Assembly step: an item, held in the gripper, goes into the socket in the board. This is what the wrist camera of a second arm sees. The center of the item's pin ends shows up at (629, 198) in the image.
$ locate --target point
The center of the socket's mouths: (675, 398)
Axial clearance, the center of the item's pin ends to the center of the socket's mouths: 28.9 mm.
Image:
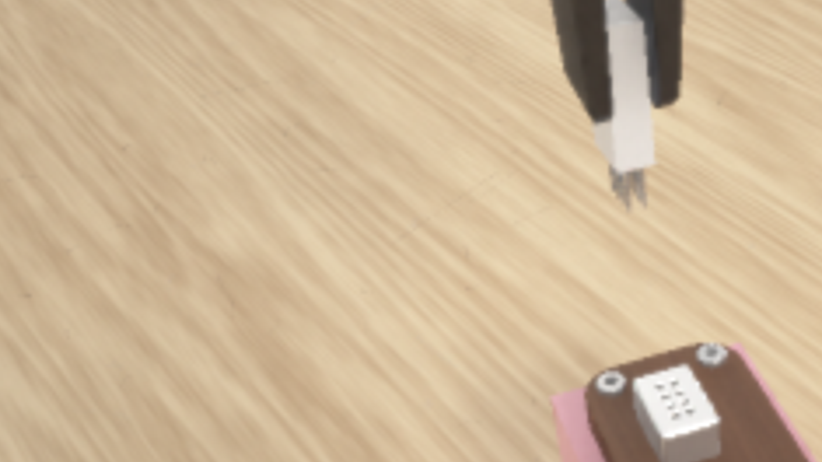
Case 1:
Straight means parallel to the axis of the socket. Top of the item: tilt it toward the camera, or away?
Toward
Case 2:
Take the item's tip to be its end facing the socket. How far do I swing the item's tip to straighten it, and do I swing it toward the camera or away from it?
6°, away from the camera
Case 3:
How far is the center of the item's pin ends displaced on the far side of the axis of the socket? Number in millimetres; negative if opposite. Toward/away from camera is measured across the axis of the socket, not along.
15.8
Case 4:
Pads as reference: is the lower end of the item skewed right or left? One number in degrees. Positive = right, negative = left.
-2
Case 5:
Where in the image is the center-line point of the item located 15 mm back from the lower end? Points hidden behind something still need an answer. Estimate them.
(619, 106)
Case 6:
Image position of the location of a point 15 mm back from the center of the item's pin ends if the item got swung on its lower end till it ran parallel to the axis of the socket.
(621, 111)
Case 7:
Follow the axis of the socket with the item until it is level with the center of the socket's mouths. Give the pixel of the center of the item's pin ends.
(642, 340)
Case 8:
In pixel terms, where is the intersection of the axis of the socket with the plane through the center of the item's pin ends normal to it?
(665, 256)
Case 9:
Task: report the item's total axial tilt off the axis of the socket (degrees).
6°
